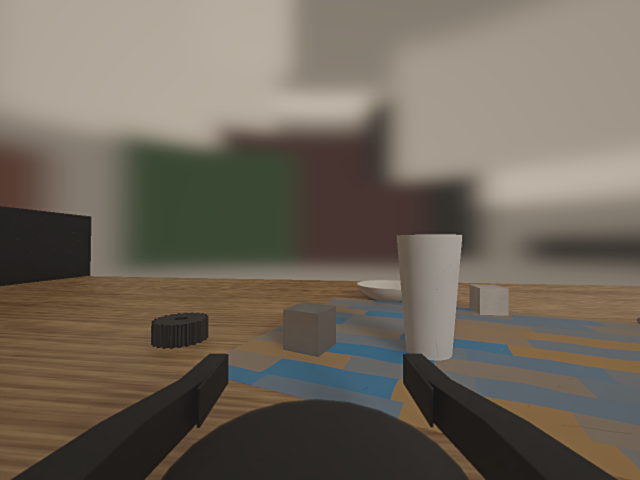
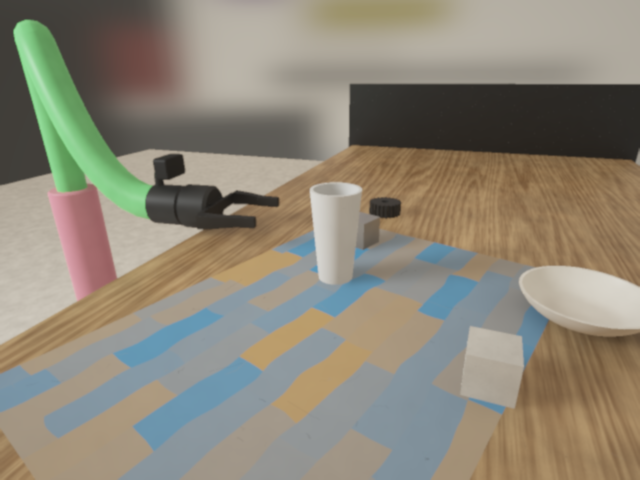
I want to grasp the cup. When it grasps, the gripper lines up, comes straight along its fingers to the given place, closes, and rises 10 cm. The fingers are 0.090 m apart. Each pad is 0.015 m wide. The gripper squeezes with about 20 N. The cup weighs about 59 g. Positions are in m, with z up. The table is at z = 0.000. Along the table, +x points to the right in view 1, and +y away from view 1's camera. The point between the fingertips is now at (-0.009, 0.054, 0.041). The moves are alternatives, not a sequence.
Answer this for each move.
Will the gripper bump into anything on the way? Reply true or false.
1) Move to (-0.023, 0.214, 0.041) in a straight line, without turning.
false
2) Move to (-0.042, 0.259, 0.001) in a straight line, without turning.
true
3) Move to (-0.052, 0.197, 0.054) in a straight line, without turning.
false
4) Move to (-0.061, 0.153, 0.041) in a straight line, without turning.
false
